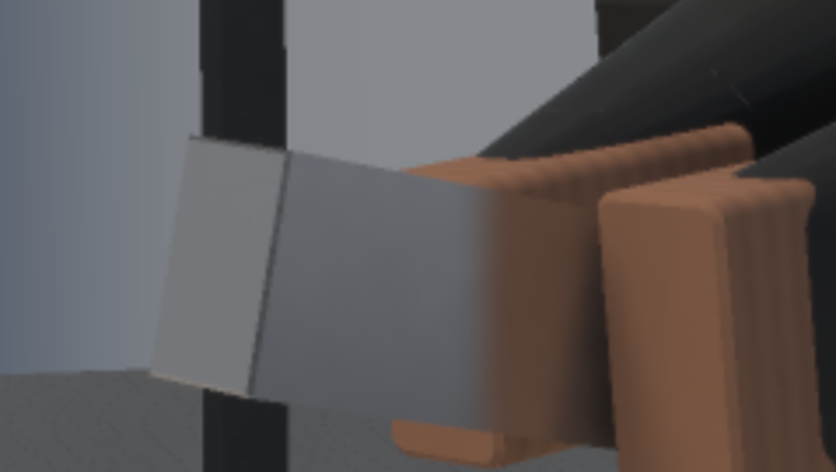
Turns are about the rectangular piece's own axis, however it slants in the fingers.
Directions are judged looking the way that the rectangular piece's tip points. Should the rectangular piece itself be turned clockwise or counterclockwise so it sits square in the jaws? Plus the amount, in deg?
clockwise, 3 deg
